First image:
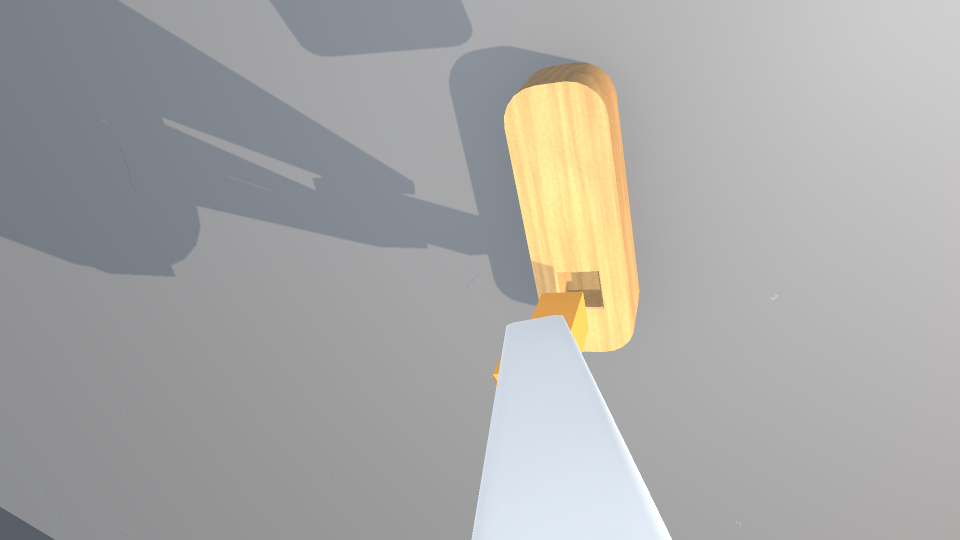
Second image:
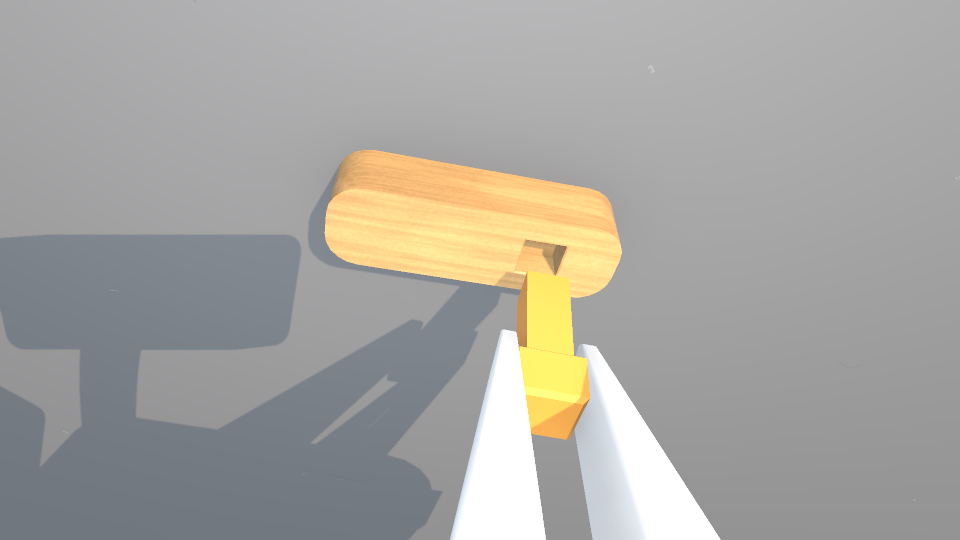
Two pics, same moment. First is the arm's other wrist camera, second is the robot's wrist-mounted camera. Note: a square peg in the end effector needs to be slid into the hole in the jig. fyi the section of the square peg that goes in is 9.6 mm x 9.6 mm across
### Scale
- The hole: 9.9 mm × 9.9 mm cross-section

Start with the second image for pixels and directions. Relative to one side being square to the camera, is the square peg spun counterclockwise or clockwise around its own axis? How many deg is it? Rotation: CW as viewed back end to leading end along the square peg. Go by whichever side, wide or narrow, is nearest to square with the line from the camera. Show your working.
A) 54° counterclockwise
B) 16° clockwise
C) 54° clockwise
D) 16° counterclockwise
Across its leading end, its midline runs from [525, 284] to [560, 290]
Square to the camera, that would run from [524, 287] to [561, 287]
So it's rolled about 16° clockwise
So: B
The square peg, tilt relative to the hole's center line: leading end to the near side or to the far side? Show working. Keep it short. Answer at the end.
If it were straight, the square peg would be seen about 44° from end-on
It's seen about 43° from end-on
Its back end leans 44 - 43 = 1° to the near side, so its leading end points to the far side
So: far side
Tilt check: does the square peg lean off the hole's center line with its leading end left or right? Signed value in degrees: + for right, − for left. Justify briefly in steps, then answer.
Leading end at [542, 287]
30 mm back along its center line: [544, 391]
If it were straight, that would be at [553, 394]
The difference has a component of 8.1 px left
At about 5.13 px/mm, that's 8.1 / 5.13 = 1.6 mm
Its back end leans asin(1.6 / 30) = 3° that way, so its leading end points right
So: 3
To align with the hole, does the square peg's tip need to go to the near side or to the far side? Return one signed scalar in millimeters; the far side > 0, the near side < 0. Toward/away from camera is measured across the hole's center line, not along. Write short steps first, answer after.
The second image: leading end at [542, 287], hole at [540, 259]
The first image: leading end at [565, 309], hole at [579, 290]
Let g be the gap along the axis, d the offset away from the second image's camera, and s the offset to the right in the second image
s ≈ -0.2 mm
In the second image it looks 6.4 mm out along the axis: 0.67 g + 0.74 d = 6.4
In the first image it looks -1.8 mm across the axis (right is positive): -0.75 d + 0.66 s = -1.8
Solving: g = 7.1 mm, d = 2.2 mm
So: -2.2
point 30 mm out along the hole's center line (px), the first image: [555, 369]
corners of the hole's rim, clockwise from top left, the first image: [556, 273], [597, 272], [602, 307], [562, 308]
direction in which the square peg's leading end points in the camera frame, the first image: [0.28, -0.45, 0.85]
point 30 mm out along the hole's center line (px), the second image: [550, 359]
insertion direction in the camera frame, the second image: [0.00, -0.67, 0.74]
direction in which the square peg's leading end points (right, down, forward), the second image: [0.06, -0.65, 0.76]
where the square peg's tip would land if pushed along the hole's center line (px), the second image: [540, 266]
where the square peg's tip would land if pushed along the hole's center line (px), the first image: [570, 292]
